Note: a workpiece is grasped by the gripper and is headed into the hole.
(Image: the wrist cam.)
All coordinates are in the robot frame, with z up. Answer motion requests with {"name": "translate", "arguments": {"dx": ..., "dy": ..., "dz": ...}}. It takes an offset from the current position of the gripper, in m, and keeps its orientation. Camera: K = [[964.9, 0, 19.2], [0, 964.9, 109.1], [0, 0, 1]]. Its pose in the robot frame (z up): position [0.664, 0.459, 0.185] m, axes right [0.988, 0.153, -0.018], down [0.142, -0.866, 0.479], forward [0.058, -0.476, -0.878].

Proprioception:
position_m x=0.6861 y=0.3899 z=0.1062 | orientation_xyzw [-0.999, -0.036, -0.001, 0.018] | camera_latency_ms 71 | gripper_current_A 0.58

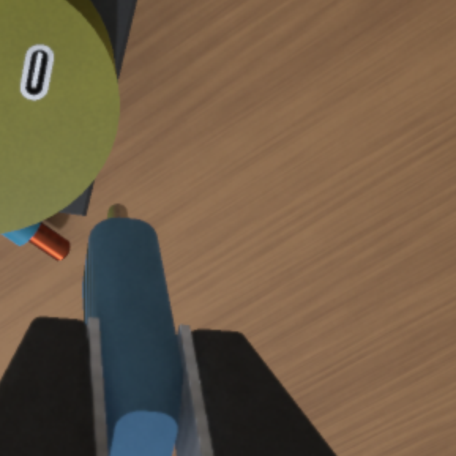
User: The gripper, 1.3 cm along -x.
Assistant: {"name": "translate", "arguments": {"dx": -0.0130, "dy": 0.0000, "dz": 0.0000}}

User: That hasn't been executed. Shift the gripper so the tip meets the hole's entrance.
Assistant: {"name": "translate", "arguments": {"dx": -0.0102, "dy": -0.0008, "dz": -0.0440}}
